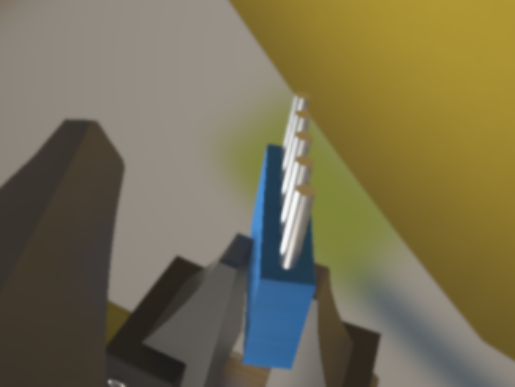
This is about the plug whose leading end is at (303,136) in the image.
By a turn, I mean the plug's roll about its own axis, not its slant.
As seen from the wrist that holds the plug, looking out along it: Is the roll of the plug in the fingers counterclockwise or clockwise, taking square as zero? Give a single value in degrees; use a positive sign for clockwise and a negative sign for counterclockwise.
17
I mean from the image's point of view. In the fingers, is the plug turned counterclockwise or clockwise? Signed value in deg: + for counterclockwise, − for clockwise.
17
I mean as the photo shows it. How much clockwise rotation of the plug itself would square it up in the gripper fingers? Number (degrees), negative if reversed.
17
